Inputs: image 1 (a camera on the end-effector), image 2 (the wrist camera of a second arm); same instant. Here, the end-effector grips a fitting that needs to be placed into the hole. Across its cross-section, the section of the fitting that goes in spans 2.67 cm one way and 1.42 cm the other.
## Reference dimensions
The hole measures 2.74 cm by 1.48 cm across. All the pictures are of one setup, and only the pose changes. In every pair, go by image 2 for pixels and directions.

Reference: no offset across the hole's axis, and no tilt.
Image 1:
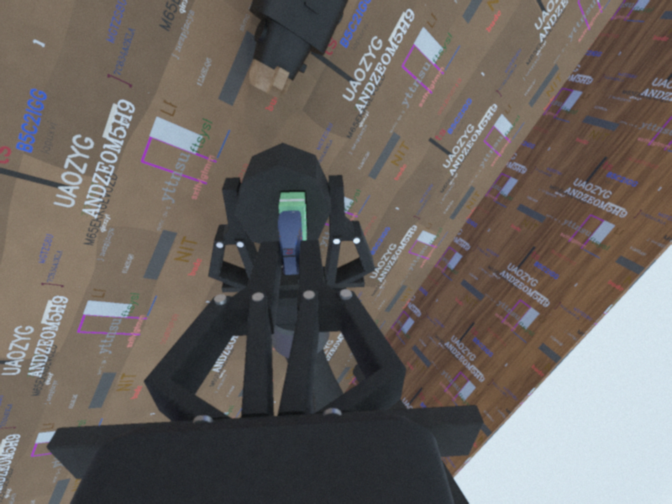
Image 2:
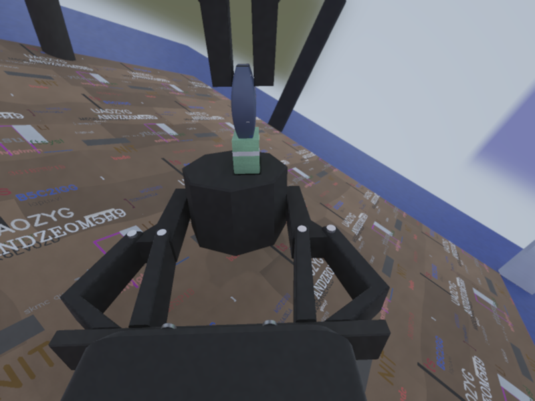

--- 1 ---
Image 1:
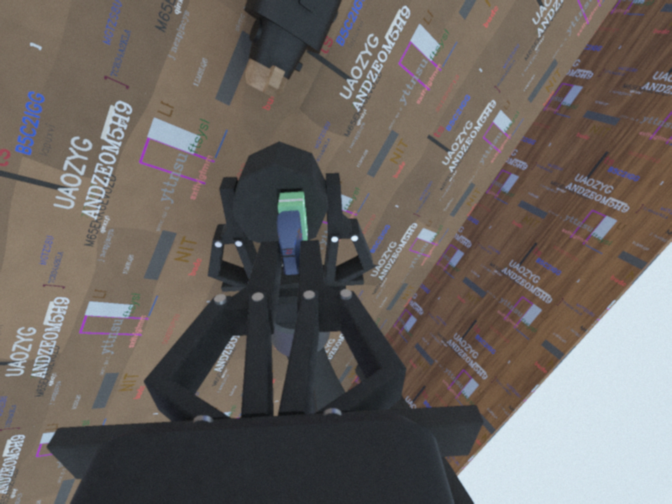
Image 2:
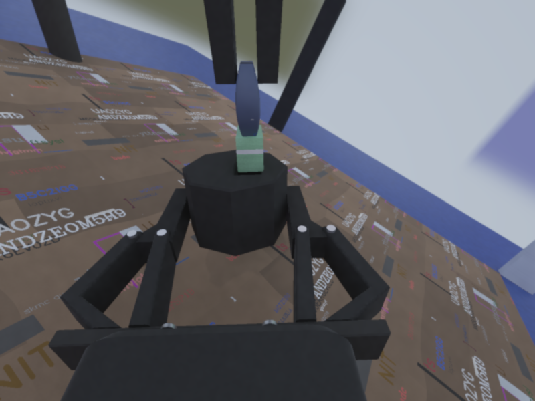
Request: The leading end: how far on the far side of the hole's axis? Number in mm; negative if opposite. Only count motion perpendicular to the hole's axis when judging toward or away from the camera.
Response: -0.7

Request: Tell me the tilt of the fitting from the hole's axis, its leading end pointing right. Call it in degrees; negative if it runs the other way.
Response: 0.0

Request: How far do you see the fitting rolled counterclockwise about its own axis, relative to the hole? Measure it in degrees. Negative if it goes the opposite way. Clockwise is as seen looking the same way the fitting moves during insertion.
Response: 1.3

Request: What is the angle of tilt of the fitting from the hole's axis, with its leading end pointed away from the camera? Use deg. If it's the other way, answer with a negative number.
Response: 0.0
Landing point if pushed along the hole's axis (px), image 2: (250,165)

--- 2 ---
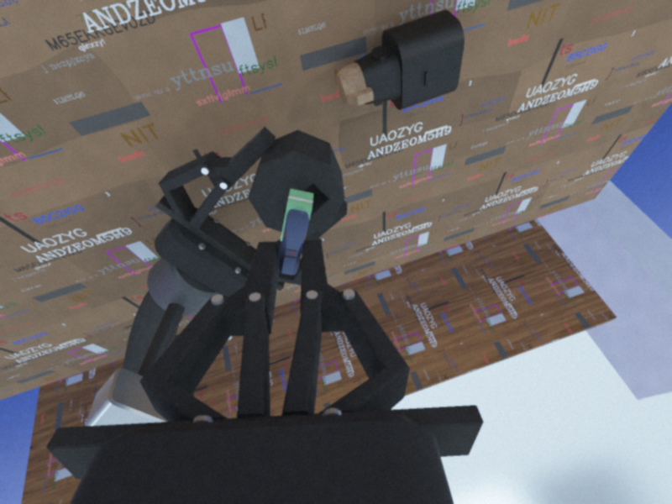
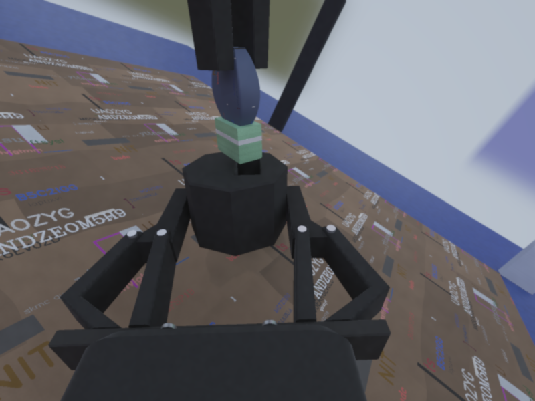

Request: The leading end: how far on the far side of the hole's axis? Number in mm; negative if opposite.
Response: -1.9

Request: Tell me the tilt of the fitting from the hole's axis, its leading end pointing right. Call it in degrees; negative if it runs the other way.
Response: 0.5

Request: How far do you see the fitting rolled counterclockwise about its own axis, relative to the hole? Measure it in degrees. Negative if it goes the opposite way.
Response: 32.4

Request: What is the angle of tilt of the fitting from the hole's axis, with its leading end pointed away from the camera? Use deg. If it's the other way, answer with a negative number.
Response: 1.9
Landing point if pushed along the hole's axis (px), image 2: (240,166)

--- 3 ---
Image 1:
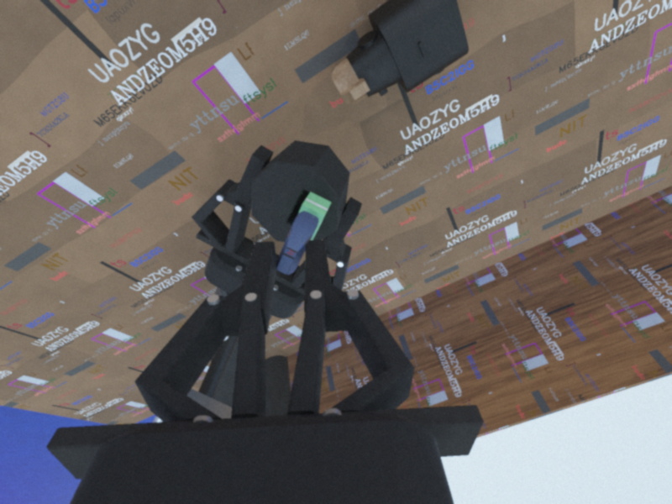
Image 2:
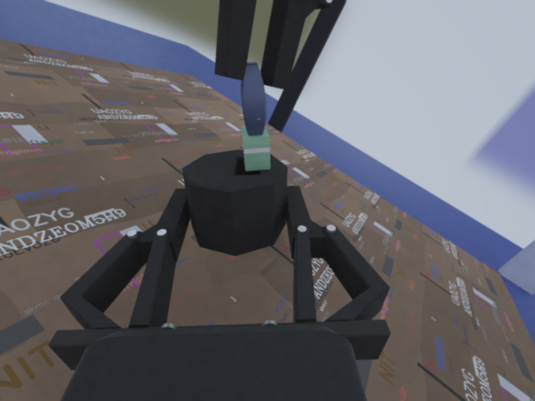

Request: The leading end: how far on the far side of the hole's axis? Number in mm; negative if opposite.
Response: 2.8

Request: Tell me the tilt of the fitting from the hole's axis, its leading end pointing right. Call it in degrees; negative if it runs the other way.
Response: 1.5

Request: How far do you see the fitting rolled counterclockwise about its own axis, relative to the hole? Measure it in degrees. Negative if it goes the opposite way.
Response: 4.3

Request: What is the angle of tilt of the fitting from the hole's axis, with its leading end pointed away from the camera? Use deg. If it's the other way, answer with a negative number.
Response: -0.1
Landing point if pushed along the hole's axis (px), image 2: (256,163)
